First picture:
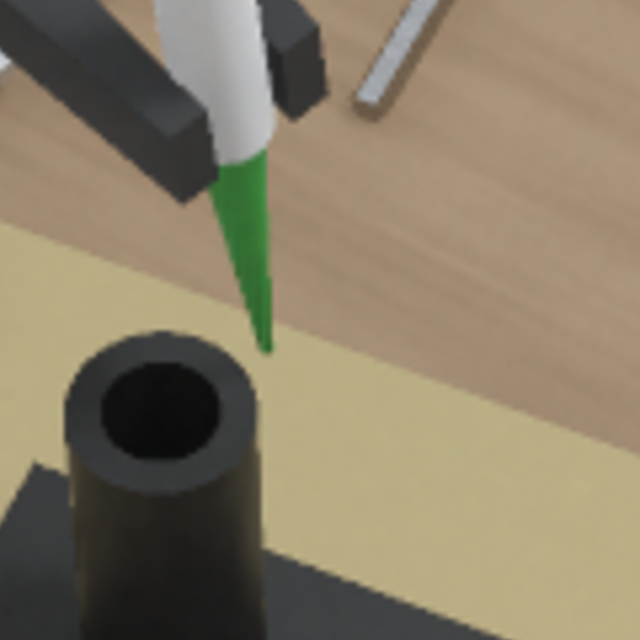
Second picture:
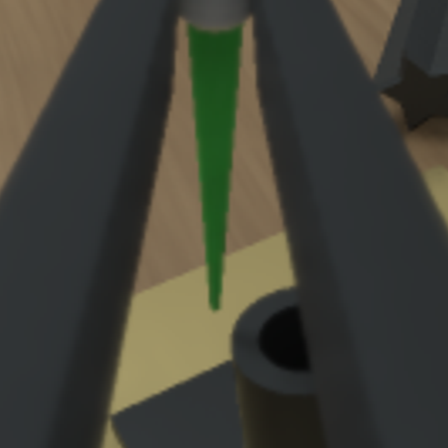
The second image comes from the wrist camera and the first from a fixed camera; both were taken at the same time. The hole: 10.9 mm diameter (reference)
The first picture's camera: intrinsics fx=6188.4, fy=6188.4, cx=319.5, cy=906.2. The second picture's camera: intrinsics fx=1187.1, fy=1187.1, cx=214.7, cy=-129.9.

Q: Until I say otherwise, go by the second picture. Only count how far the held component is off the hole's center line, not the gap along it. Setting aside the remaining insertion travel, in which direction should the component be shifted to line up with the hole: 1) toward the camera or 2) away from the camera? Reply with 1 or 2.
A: 1
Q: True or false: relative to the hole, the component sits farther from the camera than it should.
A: True
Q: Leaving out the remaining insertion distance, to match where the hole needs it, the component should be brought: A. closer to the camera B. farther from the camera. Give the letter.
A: A
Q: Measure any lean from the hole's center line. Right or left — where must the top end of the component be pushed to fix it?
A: It must be pushed to the left.
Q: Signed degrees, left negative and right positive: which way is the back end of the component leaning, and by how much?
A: +7°
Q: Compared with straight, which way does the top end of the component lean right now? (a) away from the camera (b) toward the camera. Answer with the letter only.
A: a
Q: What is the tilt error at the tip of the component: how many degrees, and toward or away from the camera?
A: 2° toward the camera
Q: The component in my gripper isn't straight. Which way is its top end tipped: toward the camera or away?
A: Away from the camera.
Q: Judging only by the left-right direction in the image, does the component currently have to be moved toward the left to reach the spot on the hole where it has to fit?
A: No
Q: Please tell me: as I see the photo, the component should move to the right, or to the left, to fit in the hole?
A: To the right
